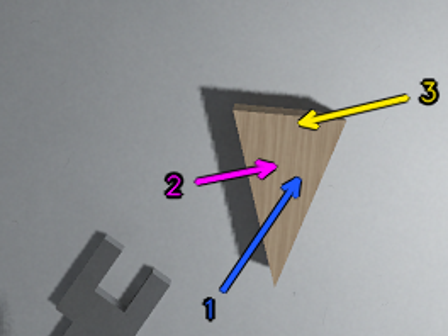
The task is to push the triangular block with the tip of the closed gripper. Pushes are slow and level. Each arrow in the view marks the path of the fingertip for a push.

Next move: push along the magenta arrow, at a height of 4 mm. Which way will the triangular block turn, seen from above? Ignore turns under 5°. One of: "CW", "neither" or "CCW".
neither
